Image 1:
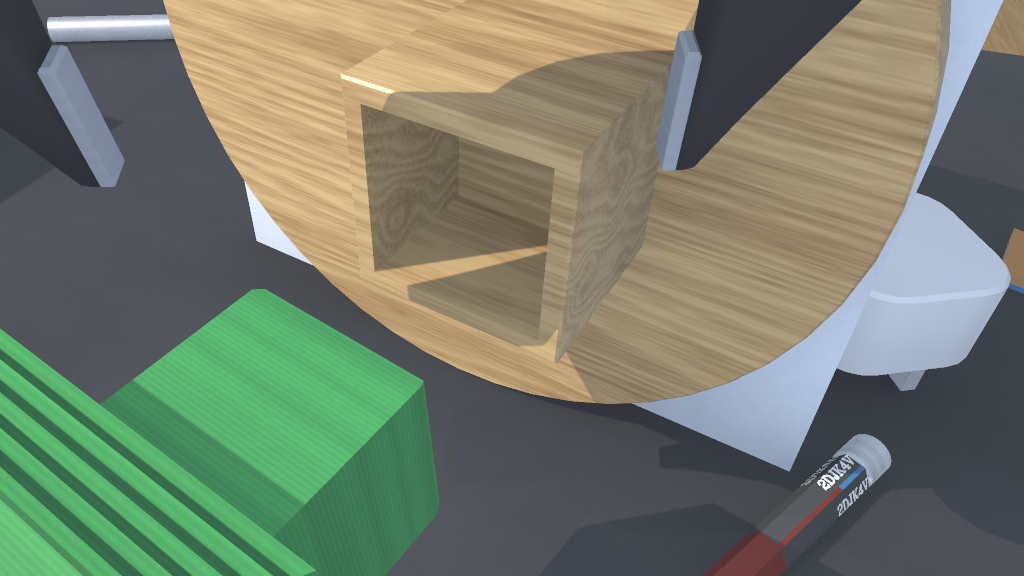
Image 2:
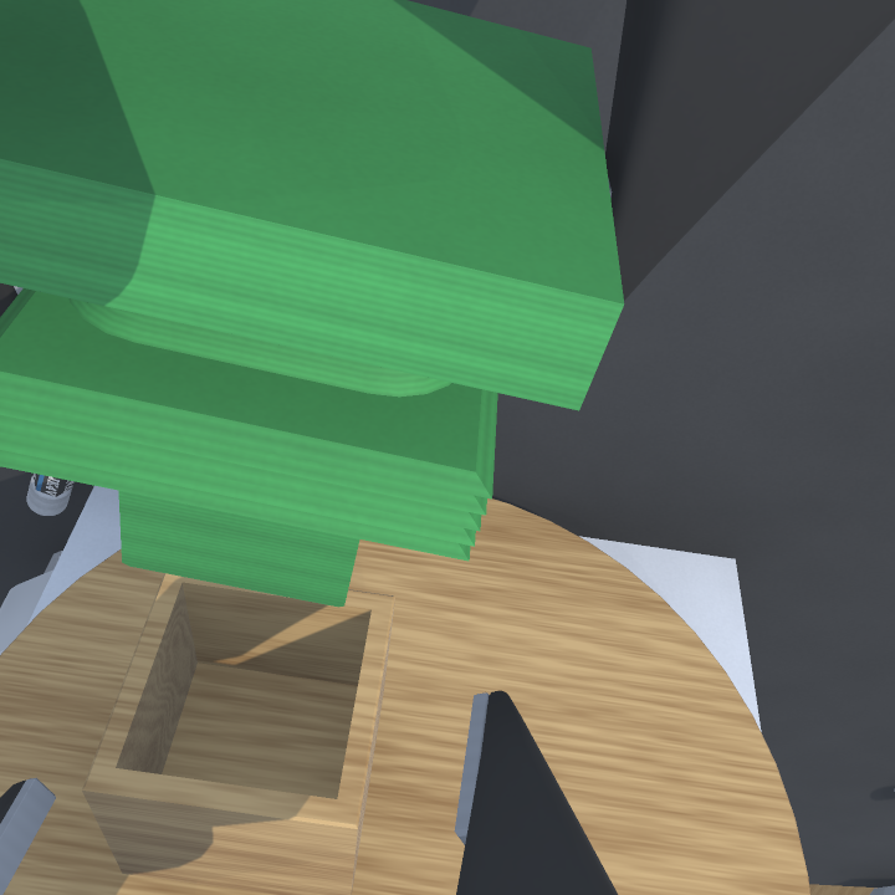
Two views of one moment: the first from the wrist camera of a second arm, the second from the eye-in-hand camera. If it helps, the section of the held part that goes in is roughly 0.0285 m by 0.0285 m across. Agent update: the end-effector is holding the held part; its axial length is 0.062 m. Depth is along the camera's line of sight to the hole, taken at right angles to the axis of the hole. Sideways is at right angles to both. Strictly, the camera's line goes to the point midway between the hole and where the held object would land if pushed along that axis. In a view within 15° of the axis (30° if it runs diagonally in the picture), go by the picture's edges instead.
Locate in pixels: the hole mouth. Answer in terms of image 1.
(452, 226)

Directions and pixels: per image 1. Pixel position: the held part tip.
(355, 398)

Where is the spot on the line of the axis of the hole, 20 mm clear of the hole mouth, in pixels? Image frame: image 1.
(371, 302)

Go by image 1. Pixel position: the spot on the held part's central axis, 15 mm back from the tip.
(273, 477)

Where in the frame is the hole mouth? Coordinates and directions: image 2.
(253, 682)

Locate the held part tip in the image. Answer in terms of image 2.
(259, 511)

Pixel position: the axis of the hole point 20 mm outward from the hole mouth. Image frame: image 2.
(246, 612)

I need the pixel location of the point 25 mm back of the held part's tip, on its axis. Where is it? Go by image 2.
(274, 374)

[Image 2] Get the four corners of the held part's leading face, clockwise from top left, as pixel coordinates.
(190, 427), (367, 465), (338, 607), (129, 566)

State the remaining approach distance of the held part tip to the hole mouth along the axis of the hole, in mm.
26.4 mm

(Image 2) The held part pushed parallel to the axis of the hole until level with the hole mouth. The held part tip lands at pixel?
(266, 611)

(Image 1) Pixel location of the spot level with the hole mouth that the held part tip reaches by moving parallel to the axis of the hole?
(458, 291)

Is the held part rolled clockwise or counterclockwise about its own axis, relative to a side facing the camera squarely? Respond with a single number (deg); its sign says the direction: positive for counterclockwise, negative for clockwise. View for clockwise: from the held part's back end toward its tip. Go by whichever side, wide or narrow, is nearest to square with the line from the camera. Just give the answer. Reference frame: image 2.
-8

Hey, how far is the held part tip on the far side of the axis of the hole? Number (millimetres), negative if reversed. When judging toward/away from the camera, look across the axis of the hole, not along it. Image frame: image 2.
12.2

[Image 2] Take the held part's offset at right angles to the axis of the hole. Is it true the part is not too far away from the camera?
No

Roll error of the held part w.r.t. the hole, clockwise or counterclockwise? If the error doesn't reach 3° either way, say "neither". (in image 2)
neither

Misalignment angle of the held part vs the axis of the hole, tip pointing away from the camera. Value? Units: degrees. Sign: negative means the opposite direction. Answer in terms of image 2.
-3

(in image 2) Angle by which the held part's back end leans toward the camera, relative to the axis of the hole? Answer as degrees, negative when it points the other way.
-3

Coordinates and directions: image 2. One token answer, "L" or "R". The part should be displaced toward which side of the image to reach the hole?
L

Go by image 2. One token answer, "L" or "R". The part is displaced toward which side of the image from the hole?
R

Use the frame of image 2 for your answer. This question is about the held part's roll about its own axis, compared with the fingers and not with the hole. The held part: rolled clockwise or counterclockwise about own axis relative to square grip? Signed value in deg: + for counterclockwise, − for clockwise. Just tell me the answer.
-7
